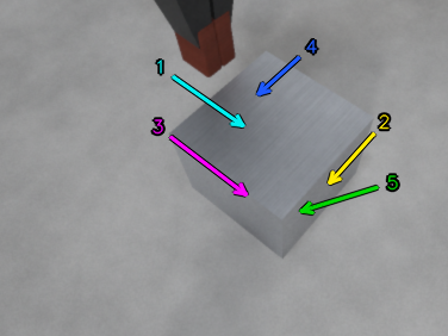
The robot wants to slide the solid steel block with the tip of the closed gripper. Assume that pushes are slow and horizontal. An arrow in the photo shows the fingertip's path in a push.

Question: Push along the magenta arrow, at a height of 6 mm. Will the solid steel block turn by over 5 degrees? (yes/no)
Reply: yes
